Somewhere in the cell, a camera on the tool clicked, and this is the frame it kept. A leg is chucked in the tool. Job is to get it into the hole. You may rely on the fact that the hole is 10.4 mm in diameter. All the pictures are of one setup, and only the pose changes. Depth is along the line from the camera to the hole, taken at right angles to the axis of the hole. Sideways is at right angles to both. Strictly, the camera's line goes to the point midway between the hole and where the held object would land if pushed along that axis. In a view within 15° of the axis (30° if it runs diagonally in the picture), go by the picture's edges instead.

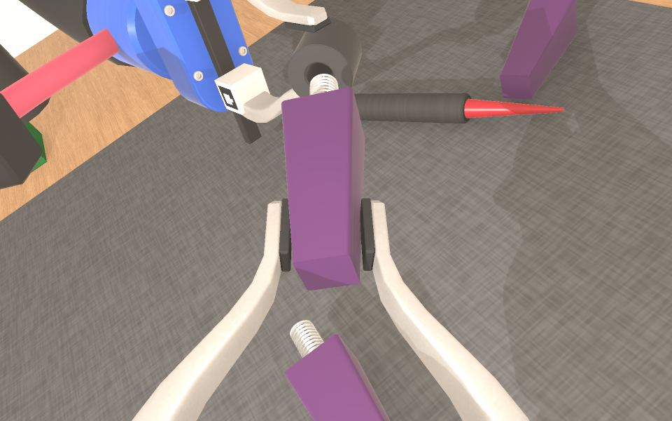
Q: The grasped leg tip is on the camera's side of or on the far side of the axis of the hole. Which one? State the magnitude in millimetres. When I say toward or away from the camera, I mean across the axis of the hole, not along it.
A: camera's side, 5.5 mm
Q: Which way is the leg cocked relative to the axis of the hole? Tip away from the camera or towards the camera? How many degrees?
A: towards, 3°
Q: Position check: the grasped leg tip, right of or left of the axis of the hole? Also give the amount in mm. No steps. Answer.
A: right, 2.5 mm
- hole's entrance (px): x=319, y=77
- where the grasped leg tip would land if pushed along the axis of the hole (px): x=331, y=67
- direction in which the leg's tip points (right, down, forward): [-0.03, -0.78, 0.63]

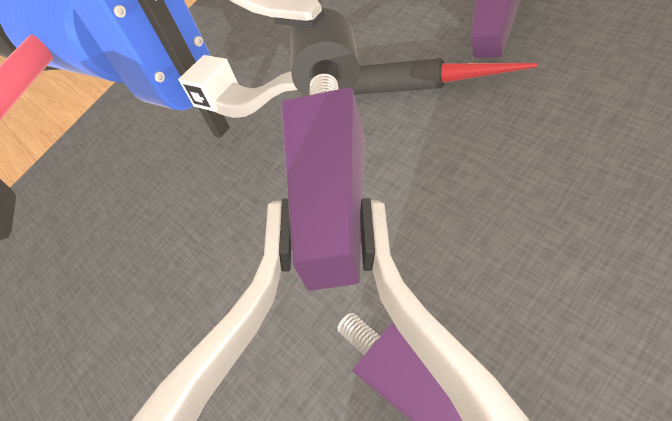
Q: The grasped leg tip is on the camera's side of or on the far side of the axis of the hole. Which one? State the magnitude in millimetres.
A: camera's side, 2.4 mm
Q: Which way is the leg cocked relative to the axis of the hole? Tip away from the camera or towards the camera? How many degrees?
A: towards, 1°
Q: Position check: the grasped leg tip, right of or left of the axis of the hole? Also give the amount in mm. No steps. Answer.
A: left, 1.0 mm
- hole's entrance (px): x=325, y=73
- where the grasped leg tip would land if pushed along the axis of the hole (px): x=322, y=68
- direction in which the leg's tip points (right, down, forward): [-0.03, -0.78, 0.63]

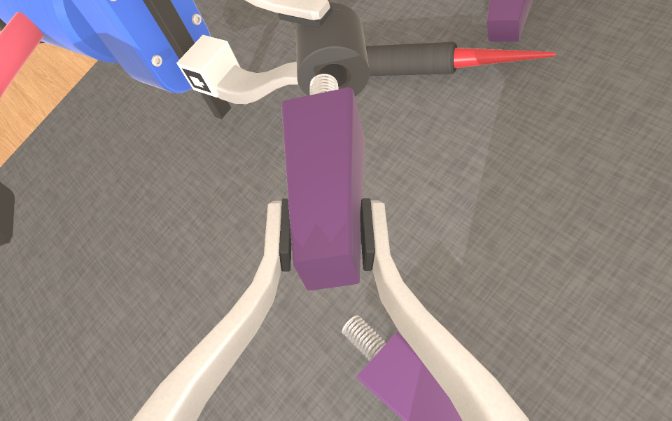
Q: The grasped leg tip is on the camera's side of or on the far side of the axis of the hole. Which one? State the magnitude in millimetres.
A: far side, 2.1 mm
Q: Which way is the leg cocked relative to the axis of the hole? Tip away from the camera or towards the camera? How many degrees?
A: away, 6°
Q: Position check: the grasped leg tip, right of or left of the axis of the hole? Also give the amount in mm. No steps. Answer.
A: left, 3.4 mm
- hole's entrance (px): x=333, y=77
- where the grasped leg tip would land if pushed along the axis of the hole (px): x=323, y=83
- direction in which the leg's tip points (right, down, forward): [-0.03, -0.78, 0.63]

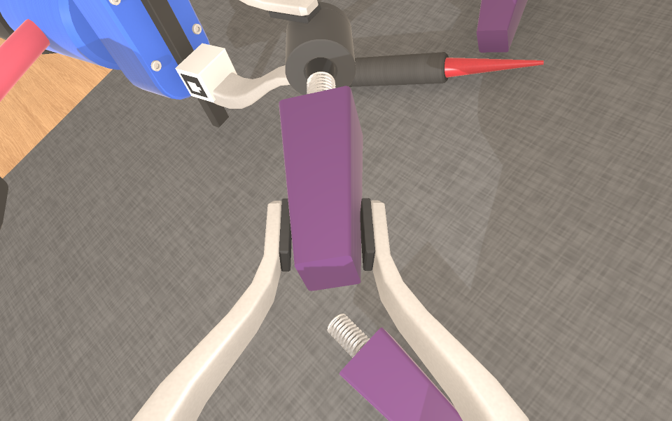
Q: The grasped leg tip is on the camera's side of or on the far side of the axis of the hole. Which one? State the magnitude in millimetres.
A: camera's side, 0.1 mm
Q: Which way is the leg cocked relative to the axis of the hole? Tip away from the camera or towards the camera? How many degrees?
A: 0°
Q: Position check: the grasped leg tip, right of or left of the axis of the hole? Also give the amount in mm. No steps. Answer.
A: 0.0 mm
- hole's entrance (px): x=320, y=71
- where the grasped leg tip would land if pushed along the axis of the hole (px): x=320, y=71
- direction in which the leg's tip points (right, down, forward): [-0.04, -0.79, 0.61]

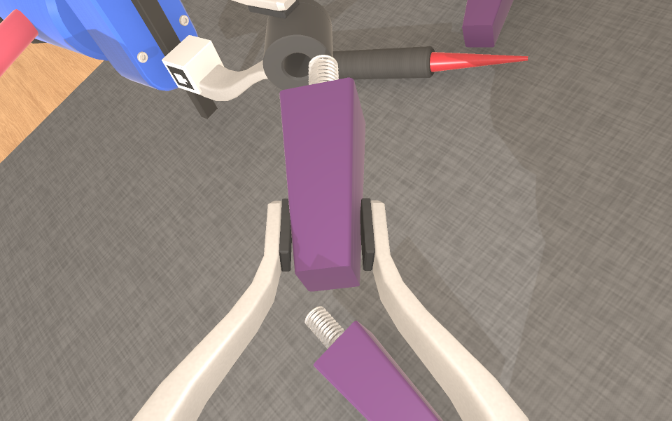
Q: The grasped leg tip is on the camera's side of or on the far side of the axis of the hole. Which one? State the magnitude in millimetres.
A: camera's side, 7.5 mm
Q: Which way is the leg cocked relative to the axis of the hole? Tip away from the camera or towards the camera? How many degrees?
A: towards, 6°
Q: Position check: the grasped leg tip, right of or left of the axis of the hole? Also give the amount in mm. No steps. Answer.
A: right, 8.5 mm
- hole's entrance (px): x=298, y=66
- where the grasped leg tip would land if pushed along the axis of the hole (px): x=323, y=48
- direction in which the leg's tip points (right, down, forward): [-0.03, -0.86, 0.50]

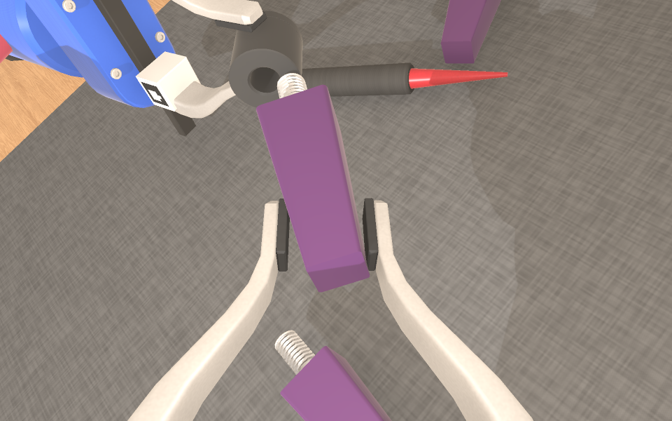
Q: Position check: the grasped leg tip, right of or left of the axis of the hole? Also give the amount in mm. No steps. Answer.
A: right, 8.8 mm
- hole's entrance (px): x=265, y=81
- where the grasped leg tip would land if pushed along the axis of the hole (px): x=291, y=81
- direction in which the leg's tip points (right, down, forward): [-0.21, -0.77, 0.60]

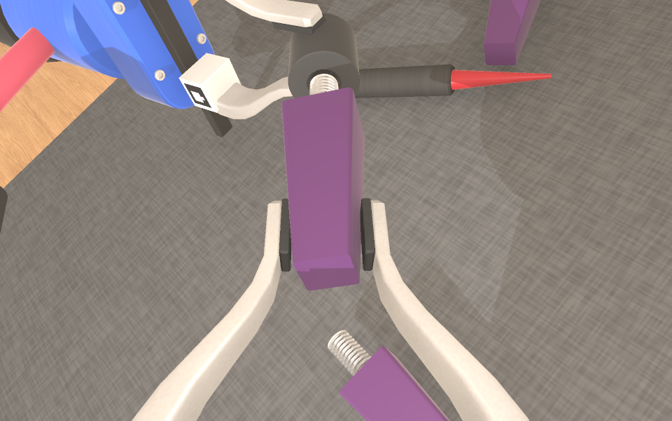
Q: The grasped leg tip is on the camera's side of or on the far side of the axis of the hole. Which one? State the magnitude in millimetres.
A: 0.0 mm
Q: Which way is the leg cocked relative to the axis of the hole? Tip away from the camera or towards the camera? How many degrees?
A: 0°
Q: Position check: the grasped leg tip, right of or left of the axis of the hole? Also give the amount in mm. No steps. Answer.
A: 0.0 mm
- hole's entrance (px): x=324, y=83
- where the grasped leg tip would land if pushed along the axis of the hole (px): x=324, y=83
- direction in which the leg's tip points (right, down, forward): [-0.03, -0.78, 0.63]

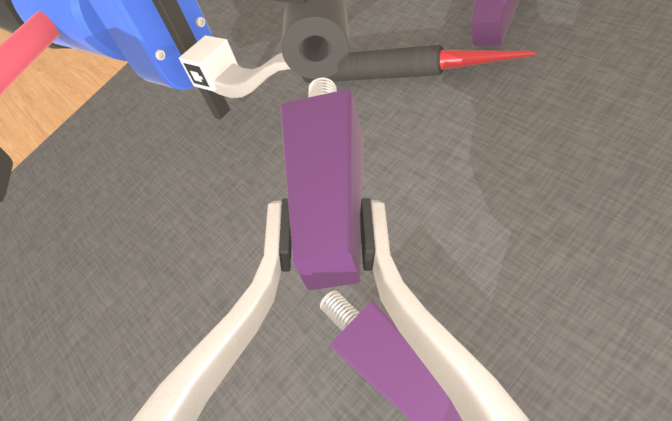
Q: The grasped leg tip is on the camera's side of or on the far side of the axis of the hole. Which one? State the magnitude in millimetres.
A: far side, 4.1 mm
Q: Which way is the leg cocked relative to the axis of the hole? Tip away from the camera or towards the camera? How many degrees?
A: 0°
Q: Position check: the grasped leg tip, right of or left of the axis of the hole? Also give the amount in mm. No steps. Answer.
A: right, 2.3 mm
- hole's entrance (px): x=315, y=50
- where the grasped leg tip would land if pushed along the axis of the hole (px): x=322, y=60
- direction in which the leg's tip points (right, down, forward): [-0.03, -0.76, 0.65]
